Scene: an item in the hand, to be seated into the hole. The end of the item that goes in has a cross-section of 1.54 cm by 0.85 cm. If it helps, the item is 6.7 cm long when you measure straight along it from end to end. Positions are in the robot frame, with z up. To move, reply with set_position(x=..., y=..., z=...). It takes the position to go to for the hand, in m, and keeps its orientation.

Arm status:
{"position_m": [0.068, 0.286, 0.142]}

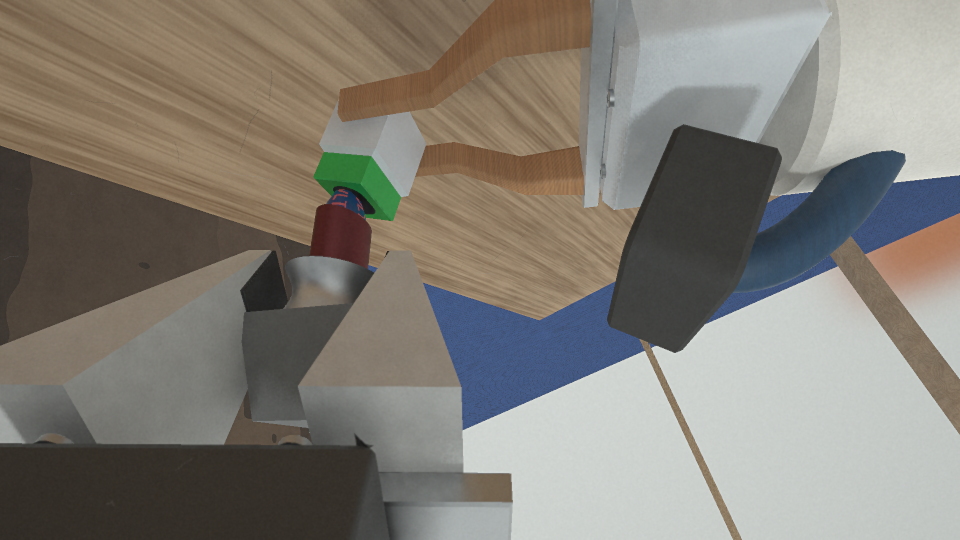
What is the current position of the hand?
[0.068, 0.286, 0.142]
